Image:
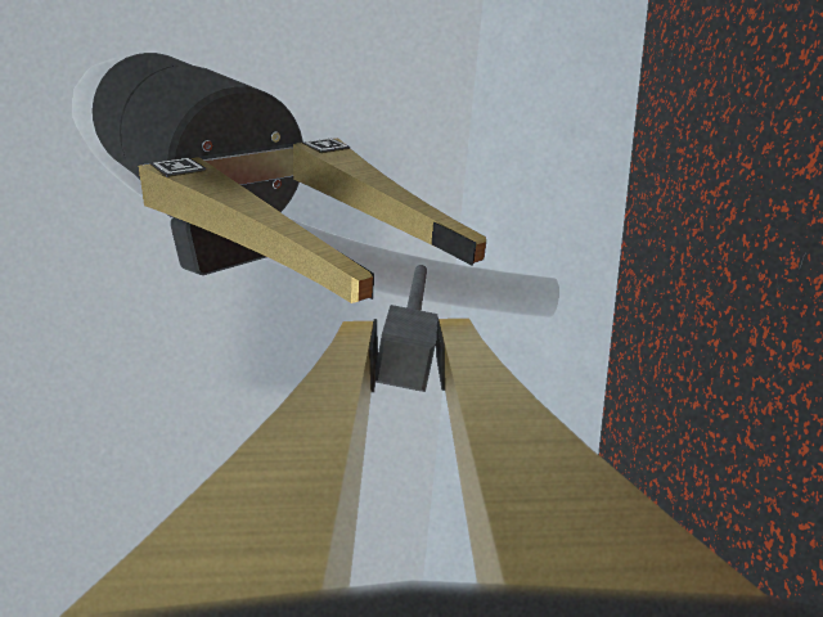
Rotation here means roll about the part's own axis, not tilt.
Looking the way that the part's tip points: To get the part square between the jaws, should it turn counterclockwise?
yes
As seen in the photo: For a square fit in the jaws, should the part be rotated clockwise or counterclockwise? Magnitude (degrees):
counterclockwise, 12°
